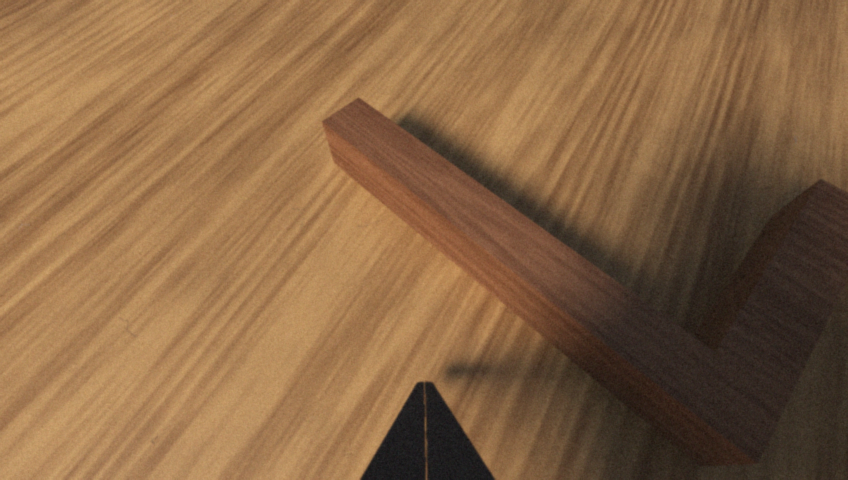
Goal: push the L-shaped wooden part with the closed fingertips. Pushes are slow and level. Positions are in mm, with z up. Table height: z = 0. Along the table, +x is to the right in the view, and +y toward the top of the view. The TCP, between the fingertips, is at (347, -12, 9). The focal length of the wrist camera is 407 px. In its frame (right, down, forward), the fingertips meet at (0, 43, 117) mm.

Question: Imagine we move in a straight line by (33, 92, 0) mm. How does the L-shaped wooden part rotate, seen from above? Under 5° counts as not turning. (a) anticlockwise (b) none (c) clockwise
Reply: c

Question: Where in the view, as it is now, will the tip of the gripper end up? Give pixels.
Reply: (507, 148)

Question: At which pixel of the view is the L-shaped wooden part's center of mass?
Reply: (590, 264)

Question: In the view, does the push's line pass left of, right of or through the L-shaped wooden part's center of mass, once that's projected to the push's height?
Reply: Left of it

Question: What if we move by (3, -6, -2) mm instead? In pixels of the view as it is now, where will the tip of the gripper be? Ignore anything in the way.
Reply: (435, 410)

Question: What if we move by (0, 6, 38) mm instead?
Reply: (424, 326)
